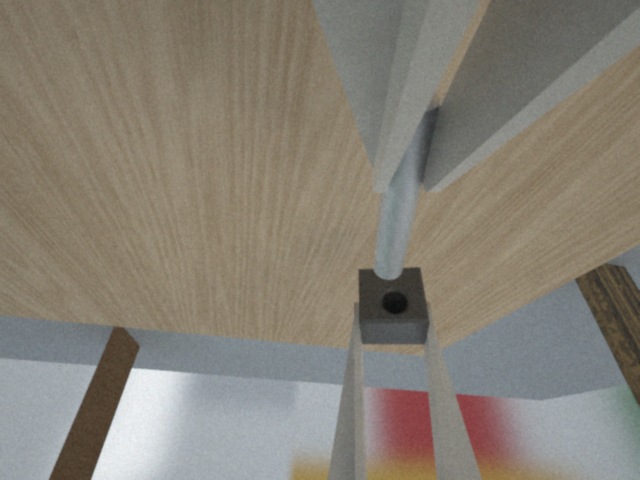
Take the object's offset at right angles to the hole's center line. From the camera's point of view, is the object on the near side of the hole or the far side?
The far side.
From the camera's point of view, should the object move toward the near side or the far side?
Toward the near side.
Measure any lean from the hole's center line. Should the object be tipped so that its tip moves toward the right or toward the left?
Its tip should move toward the right.
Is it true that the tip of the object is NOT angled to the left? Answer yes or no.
no
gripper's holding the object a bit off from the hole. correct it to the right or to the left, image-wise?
to the right
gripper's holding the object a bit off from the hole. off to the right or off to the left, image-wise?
to the left
